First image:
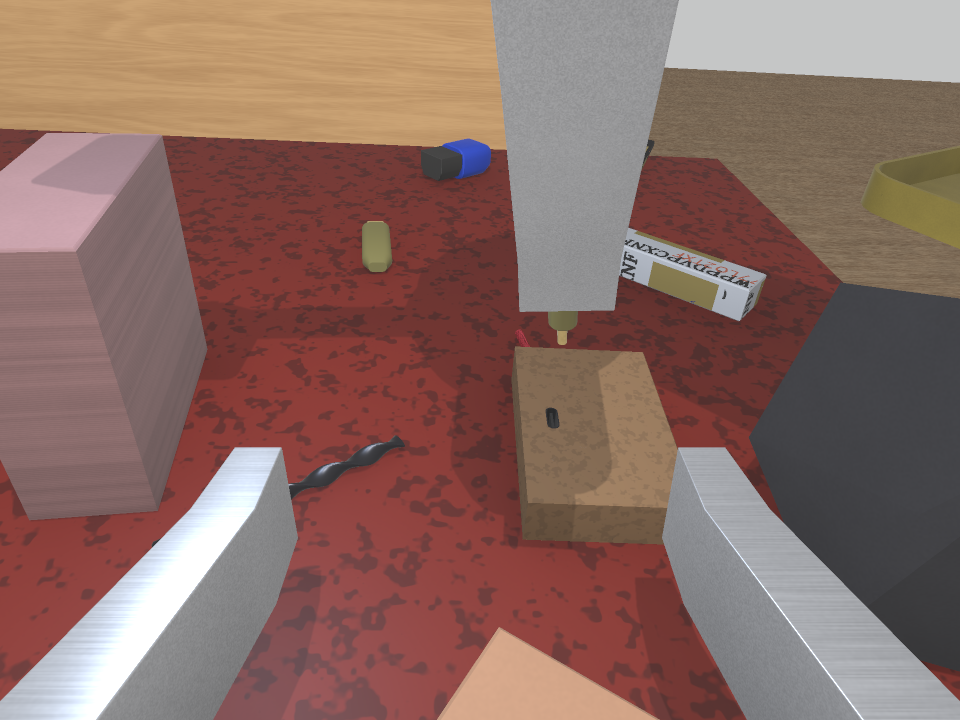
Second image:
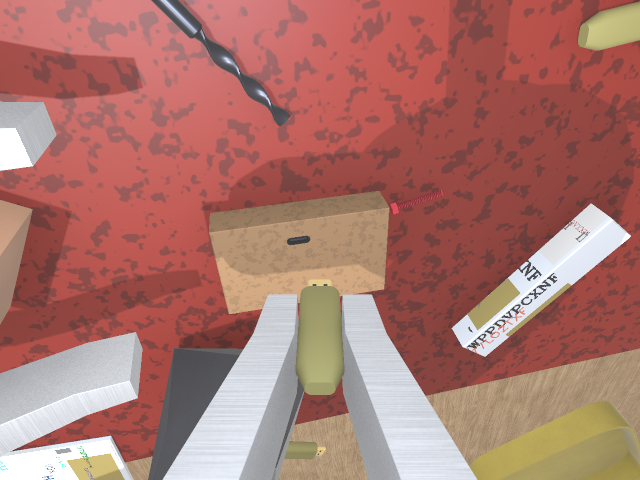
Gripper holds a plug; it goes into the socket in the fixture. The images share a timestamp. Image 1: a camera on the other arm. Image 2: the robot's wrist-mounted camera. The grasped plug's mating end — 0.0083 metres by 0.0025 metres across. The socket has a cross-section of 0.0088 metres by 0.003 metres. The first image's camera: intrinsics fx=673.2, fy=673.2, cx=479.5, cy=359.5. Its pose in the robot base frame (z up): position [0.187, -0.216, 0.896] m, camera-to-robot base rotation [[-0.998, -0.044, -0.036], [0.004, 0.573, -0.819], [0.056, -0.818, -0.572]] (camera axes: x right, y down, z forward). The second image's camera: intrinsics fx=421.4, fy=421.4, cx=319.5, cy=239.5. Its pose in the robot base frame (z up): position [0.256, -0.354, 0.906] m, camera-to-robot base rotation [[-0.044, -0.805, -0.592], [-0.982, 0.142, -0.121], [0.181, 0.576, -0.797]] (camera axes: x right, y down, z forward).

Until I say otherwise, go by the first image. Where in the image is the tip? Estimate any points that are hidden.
x=561, y=335
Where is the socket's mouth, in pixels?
x=552, y=417
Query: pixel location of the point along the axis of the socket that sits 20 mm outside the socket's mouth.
x=561, y=361
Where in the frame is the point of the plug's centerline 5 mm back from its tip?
x=562, y=321
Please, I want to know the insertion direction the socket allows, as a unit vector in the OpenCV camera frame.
[-0.06, 0.82, 0.57]
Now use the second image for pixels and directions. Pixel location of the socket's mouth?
x=298, y=240
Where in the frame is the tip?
x=319, y=282
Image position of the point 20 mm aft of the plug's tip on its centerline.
x=319, y=320
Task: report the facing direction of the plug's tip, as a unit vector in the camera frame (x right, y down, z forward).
[0.00, -0.49, 0.87]
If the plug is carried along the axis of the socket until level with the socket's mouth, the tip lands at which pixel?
x=307, y=238
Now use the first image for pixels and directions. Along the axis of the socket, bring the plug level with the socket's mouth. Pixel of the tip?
x=550, y=409
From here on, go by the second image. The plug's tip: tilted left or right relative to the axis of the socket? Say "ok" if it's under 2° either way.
right
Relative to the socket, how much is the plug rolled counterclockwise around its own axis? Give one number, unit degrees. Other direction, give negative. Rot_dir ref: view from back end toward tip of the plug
-3
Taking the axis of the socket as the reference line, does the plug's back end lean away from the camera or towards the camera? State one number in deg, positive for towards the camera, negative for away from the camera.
8
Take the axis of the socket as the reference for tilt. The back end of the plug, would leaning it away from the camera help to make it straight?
Yes
